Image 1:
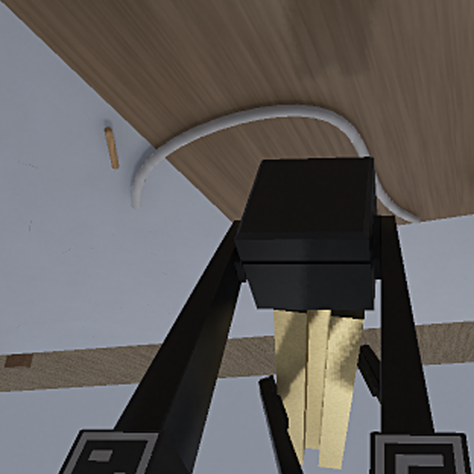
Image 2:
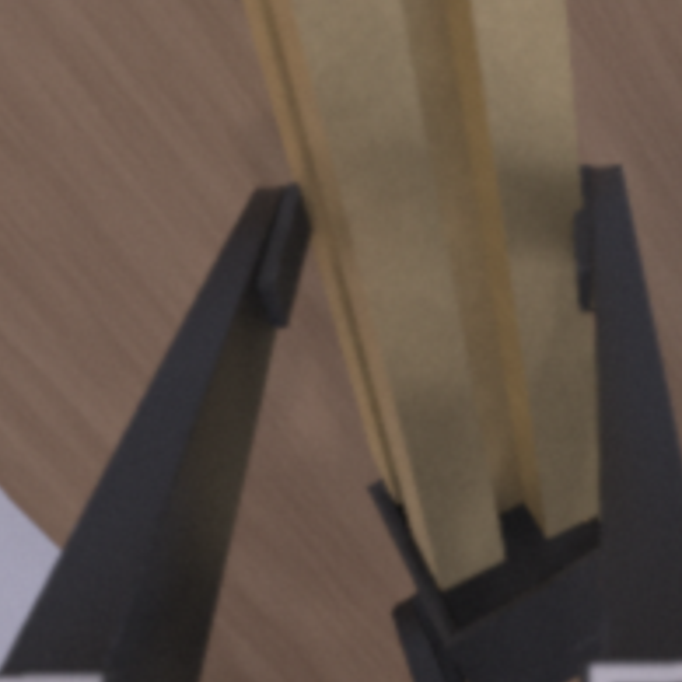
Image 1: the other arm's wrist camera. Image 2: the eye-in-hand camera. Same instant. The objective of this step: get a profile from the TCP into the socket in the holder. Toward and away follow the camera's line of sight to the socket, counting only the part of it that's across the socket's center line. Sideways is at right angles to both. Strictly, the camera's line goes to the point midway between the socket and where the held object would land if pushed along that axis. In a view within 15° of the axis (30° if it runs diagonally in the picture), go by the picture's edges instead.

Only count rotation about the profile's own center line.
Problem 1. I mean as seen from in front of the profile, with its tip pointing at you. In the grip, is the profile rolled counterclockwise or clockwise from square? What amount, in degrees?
28.4° clockwise
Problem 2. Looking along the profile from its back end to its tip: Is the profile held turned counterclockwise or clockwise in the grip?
counterclockwise
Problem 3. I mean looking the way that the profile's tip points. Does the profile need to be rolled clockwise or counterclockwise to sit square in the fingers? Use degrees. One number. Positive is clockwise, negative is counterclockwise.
28.4
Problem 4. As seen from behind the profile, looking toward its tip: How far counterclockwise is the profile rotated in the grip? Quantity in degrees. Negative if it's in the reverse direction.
28.4
